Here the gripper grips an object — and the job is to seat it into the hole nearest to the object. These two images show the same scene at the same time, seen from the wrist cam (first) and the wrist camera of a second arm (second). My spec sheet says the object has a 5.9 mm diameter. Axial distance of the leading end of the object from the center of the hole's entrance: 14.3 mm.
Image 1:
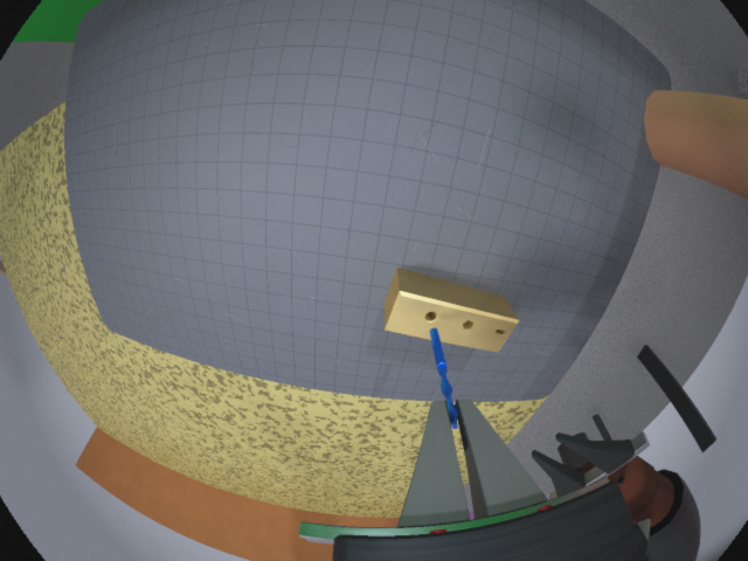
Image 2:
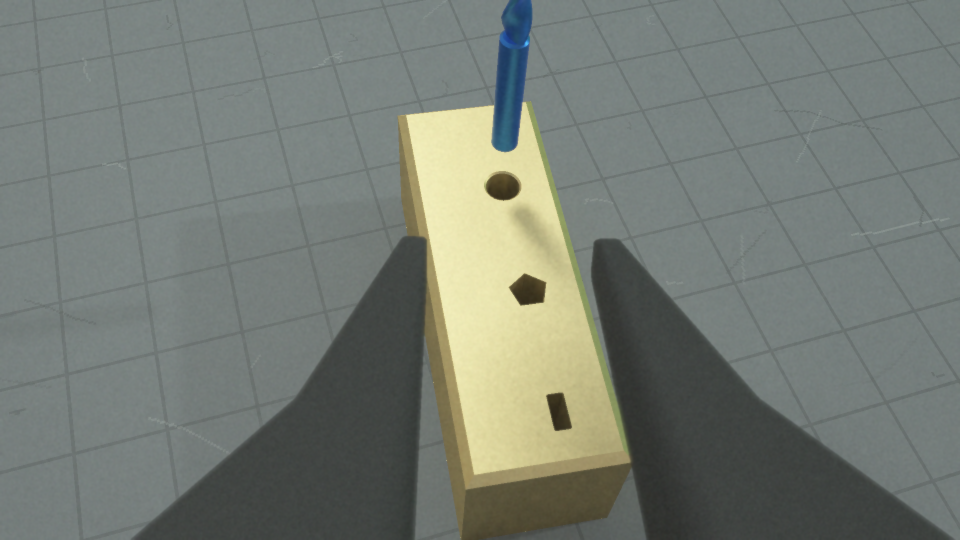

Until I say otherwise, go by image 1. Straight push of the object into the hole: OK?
Yes. It's lined up and straight, so slide it straight in.
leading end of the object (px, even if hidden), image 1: (433, 330)
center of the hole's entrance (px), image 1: (431, 316)
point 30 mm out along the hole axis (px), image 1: (438, 347)
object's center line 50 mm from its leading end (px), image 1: (448, 393)
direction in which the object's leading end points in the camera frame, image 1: [0.00, -0.48, 0.88]
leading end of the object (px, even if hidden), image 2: (504, 143)
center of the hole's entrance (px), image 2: (502, 185)
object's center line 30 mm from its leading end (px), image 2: (514, 40)
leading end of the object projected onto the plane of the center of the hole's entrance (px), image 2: (500, 184)
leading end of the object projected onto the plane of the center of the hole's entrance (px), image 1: (430, 317)

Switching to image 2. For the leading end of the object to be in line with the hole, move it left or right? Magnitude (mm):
right, 1 mm
